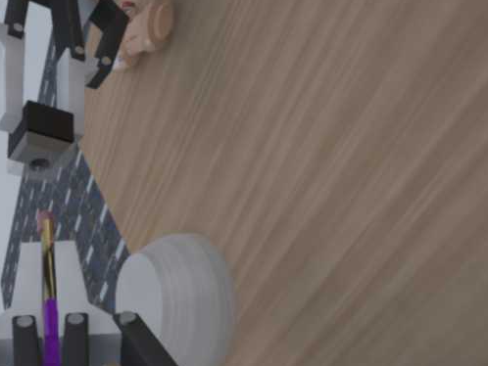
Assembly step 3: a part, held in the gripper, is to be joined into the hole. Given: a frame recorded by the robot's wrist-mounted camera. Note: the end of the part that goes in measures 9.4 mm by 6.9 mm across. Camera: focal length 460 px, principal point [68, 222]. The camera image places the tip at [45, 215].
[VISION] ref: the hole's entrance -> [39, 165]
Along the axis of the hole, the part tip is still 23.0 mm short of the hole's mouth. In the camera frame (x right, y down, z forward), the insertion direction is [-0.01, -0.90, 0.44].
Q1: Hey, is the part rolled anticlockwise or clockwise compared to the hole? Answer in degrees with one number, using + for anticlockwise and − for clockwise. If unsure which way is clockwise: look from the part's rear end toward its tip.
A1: 17
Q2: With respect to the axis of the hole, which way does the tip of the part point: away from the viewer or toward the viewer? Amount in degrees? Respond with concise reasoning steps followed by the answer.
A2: Tip at [45, 215]
50 mm back along its center line: [54, 338]
If it were straight, that would be at [44, 340]
The difference has a component of 1.3 px toward the viewer
At about 0.59 px/mm, that's 1.3 / 0.59 = 2.2 mm
Its rear end leans asin(2.2 / 50) = 3° that way, so its tip points away from the viewer
Answer: Away, 3°
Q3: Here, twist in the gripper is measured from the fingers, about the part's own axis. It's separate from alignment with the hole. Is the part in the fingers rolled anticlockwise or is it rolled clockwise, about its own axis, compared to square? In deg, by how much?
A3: Clockwise, 9°
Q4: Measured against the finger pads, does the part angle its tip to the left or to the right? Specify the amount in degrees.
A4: Left, 2°
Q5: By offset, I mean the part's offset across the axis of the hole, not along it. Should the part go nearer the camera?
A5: Yes
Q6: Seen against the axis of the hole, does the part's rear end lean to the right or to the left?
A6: Right
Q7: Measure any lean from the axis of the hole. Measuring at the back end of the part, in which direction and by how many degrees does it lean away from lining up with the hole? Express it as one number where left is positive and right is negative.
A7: -4°
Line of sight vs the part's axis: 61°
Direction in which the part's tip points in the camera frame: [-0.09, -0.88, 0.47]
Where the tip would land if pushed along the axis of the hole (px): [45, 167]
